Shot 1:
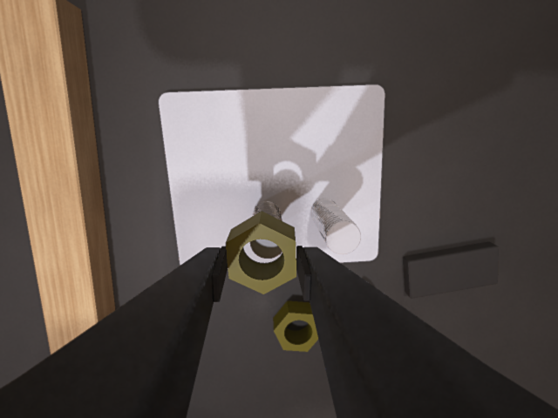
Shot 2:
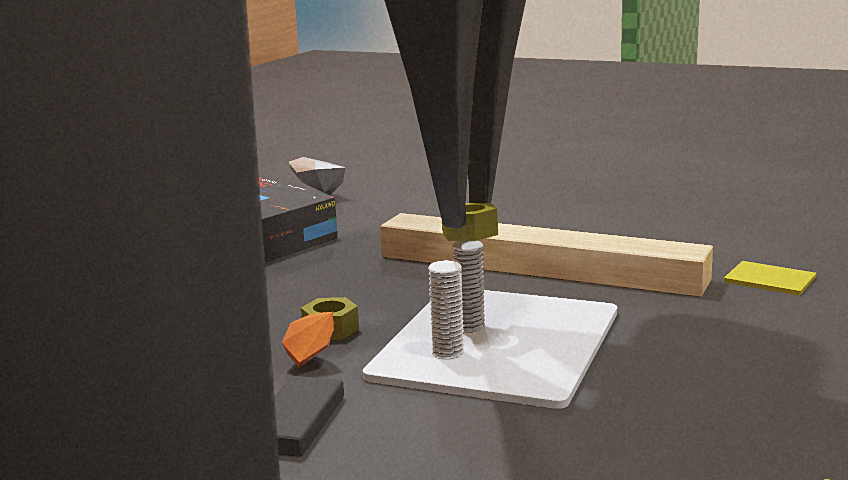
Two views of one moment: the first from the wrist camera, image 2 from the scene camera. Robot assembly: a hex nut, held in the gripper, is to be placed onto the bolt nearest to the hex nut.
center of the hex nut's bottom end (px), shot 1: (263, 244)
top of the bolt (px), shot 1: (267, 242)
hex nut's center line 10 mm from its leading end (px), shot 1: (261, 259)
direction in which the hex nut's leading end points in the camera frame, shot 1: [0.01, -0.32, 0.95]
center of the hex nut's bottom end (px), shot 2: (470, 234)
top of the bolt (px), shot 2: (467, 244)
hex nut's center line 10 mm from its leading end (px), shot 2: (468, 208)
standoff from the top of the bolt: 3.3 mm
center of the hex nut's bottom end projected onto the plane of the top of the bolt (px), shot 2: (470, 243)
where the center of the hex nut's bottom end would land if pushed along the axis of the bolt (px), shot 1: (263, 240)

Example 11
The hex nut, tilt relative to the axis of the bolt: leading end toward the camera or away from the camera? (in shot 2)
toward

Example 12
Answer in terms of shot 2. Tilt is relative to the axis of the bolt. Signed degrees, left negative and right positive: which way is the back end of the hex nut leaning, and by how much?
-2.5°

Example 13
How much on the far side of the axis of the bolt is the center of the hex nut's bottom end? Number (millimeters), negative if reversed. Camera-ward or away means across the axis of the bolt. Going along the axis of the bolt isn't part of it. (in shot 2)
+1.0

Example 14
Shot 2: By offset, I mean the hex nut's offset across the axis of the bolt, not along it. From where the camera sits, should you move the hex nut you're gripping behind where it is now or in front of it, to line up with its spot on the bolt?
In front
